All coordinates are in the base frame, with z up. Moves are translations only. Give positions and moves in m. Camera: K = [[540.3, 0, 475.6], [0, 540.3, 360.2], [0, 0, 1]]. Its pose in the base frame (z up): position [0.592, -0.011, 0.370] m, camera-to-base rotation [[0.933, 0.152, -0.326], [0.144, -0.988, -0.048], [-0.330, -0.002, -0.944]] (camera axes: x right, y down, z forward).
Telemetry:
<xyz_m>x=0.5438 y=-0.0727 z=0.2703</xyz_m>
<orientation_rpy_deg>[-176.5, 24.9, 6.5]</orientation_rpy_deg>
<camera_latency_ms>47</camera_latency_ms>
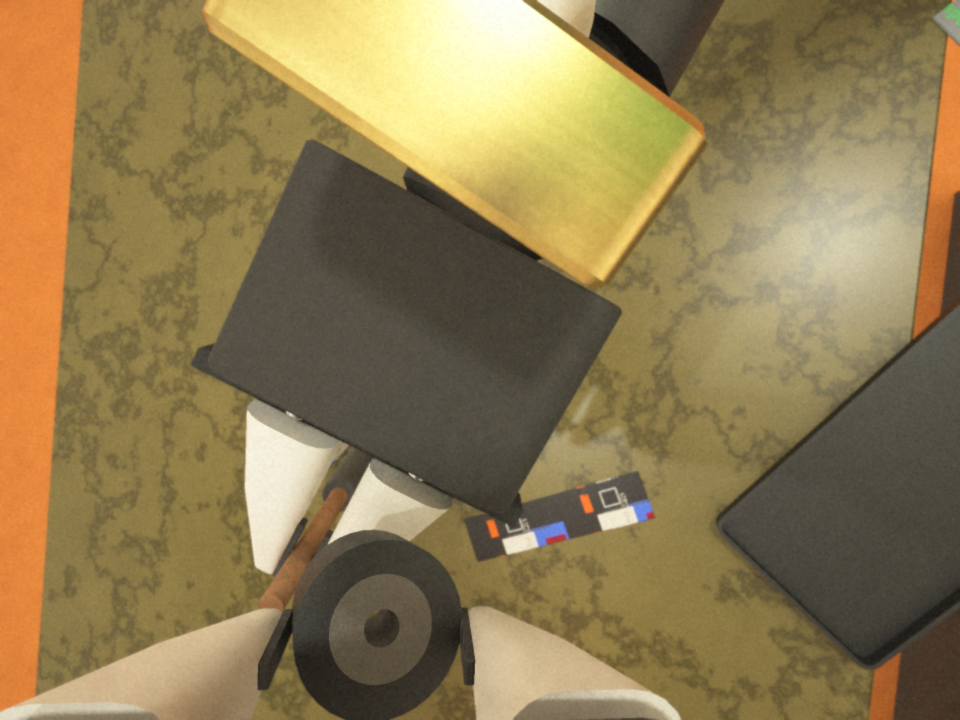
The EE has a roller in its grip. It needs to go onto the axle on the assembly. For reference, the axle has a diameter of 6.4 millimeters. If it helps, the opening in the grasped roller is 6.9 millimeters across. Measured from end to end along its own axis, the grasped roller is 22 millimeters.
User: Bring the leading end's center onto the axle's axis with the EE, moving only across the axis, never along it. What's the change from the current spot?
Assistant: x=-0.0233 y=-0.0103 z=0.0072
